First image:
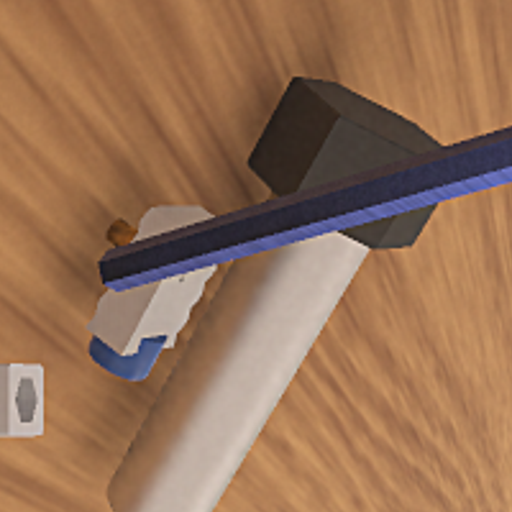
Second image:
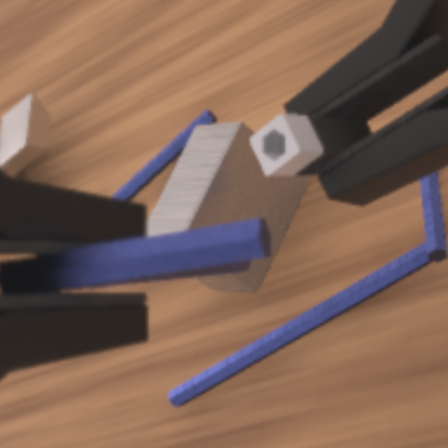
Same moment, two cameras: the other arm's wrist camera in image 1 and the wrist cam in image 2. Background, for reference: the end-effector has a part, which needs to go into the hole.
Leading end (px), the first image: [110, 271]
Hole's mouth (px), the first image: [26, 400]
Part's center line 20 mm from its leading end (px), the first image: [273, 224]
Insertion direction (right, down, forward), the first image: [-0.91, -0.01, 0.42]
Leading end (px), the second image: [239, 259]
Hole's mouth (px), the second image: [274, 145]
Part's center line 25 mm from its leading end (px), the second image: [184, 264]
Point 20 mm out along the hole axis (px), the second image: [187, 142]
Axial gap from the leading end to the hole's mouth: 3.5 mm
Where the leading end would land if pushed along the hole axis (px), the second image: [254, 258]
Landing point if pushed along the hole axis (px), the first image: [77, 273]
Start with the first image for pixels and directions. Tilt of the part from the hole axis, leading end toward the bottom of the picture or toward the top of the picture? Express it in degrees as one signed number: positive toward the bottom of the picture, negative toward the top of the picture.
10
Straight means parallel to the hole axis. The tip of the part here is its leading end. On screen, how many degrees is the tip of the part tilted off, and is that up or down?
10°, down
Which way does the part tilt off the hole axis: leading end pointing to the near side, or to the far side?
Far side
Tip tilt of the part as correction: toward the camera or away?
As correction, the tip should be tilted 19° toward the camera.
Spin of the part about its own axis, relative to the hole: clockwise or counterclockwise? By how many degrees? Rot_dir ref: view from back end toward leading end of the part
21 degrees clockwise
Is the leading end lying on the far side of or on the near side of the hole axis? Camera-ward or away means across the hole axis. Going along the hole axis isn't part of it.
Far side
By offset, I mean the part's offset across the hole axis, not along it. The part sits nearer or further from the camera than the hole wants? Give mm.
Further, 12.7 mm.
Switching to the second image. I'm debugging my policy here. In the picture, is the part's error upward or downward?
Downward
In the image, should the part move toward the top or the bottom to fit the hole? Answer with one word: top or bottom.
top
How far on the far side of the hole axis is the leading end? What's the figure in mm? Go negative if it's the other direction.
4.2
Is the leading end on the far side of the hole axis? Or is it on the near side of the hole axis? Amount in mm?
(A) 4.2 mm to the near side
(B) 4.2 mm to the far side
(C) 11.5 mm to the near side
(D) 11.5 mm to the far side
B
